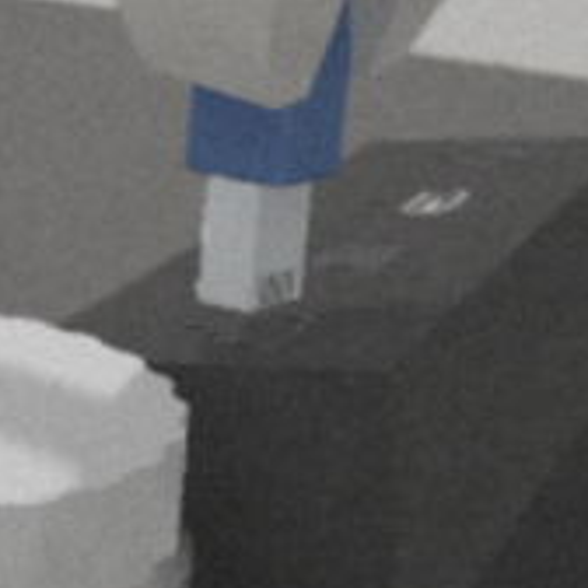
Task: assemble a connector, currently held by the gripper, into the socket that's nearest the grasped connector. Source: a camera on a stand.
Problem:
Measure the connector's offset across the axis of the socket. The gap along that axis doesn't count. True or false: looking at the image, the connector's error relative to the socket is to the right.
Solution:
False
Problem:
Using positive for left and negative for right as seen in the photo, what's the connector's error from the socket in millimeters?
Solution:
+1 mm
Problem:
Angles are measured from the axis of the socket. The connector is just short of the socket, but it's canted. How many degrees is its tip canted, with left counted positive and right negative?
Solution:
+9°
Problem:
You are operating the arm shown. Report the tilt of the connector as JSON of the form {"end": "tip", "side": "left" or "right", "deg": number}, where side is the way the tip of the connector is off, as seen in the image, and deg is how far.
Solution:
{"end": "tip", "side": "left", "deg": 9}
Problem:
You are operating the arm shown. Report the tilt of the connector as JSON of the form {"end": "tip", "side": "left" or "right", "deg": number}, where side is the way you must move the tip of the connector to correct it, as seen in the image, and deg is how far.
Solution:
{"end": "tip", "side": "right", "deg": 9}
